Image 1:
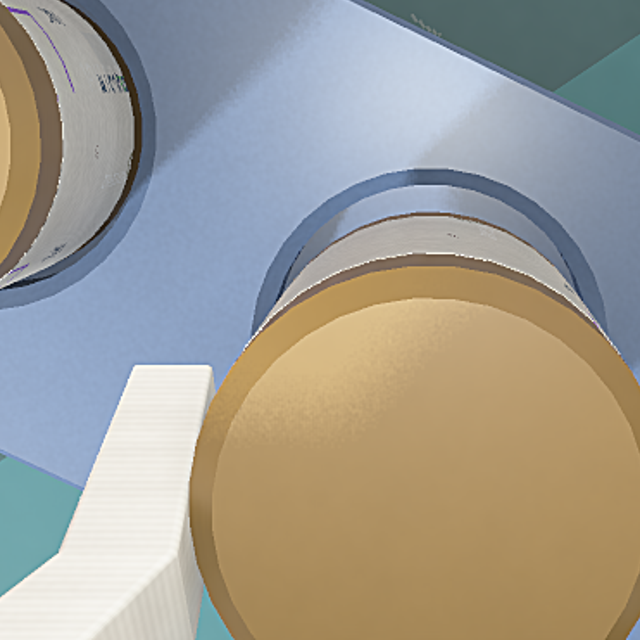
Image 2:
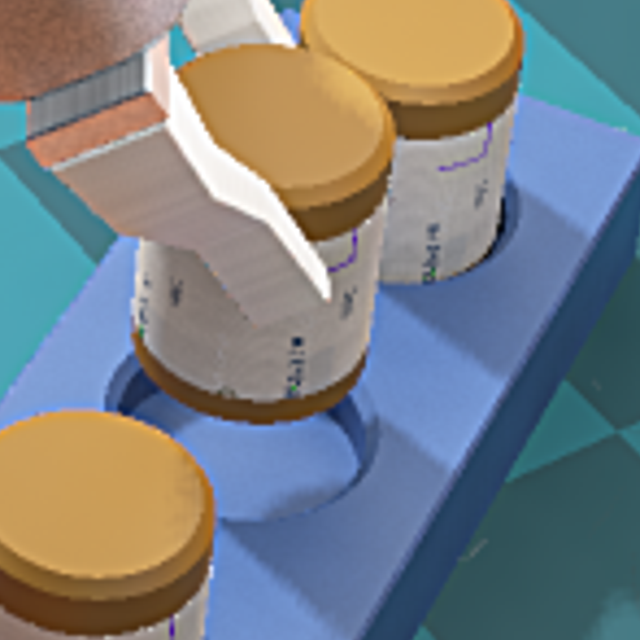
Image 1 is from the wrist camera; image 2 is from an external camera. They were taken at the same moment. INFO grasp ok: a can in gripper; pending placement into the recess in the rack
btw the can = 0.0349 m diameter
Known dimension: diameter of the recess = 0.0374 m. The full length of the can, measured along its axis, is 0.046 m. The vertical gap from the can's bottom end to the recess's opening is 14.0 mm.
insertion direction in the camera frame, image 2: [-0.03, 0.83, 0.55]
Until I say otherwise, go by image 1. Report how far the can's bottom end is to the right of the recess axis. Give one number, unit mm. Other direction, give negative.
0.0
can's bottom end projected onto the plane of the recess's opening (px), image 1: (430, 349)
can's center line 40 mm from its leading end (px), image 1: (430, 490)
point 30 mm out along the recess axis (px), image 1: (429, 409)
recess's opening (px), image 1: (429, 347)
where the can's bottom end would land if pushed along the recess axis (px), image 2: (240, 418)
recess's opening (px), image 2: (241, 417)
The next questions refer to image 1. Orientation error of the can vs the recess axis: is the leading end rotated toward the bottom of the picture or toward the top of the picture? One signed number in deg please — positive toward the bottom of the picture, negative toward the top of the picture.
-0.2
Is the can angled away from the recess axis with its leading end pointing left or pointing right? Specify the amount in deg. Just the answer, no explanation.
0.0 deg
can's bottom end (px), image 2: (248, 349)
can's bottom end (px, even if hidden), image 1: (430, 375)
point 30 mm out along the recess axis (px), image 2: (259, 268)
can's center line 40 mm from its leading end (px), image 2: (270, 143)
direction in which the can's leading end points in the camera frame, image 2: [-0.03, 0.83, 0.55]
